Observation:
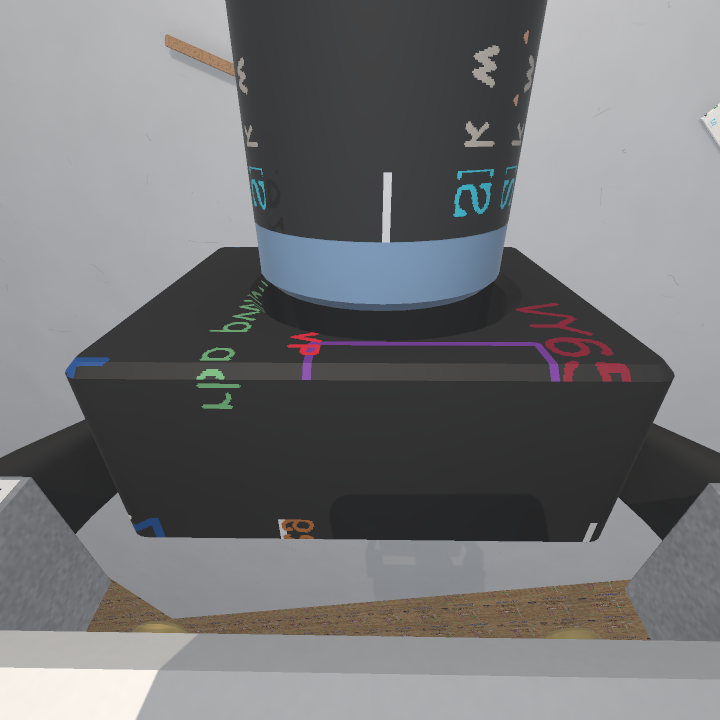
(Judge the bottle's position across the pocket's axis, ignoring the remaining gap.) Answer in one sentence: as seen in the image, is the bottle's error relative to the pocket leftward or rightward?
Its error is leftward.
